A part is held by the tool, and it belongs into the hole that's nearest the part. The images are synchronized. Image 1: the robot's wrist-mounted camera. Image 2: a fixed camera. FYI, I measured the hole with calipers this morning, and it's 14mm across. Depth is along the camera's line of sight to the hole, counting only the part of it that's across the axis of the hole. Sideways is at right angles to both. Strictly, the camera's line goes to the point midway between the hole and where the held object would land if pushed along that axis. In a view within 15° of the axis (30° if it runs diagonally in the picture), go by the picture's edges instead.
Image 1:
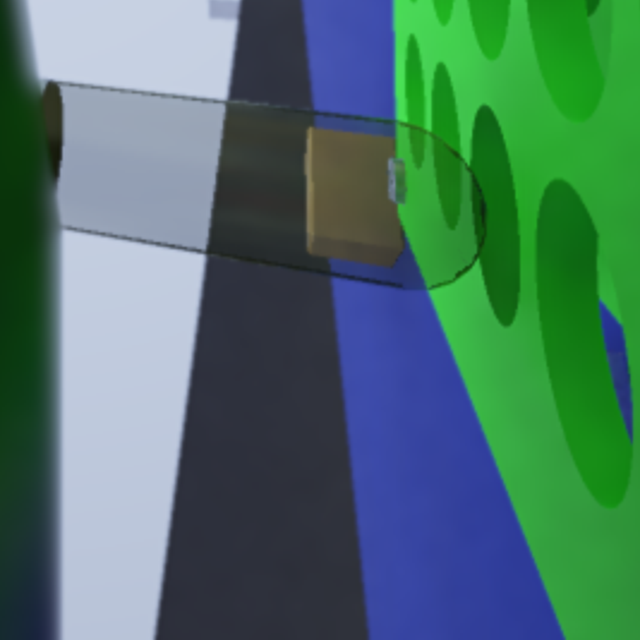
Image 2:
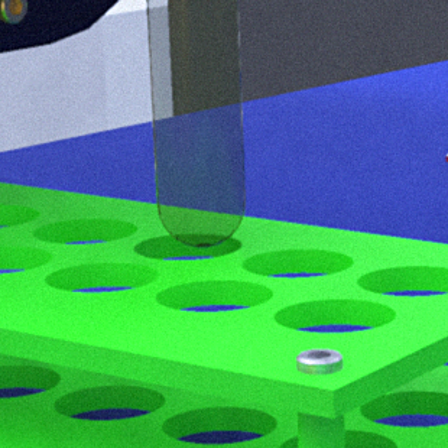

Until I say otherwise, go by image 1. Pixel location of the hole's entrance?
(492, 210)

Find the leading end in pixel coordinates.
(484, 213)

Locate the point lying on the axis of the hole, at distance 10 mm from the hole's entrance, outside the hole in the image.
(339, 188)

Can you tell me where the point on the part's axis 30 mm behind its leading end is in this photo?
(78, 155)

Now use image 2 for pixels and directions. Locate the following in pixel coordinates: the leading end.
(203, 245)

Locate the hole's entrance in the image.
(187, 246)

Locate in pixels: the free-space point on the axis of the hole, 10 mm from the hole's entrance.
(184, 169)

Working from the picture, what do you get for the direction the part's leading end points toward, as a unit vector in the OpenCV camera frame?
[0.03, 0.93, 0.36]

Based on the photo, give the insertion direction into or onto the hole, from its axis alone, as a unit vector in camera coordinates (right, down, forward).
[0.03, 0.93, 0.36]

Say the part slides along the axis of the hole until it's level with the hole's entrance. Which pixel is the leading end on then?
(203, 246)

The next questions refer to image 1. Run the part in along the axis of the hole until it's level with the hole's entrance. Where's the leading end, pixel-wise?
(486, 214)

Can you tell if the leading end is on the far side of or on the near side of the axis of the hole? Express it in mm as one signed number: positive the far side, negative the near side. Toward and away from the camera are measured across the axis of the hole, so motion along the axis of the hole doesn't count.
2

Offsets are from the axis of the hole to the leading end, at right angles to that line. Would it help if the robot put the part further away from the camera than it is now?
No

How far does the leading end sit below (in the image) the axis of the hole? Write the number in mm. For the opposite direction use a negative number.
0
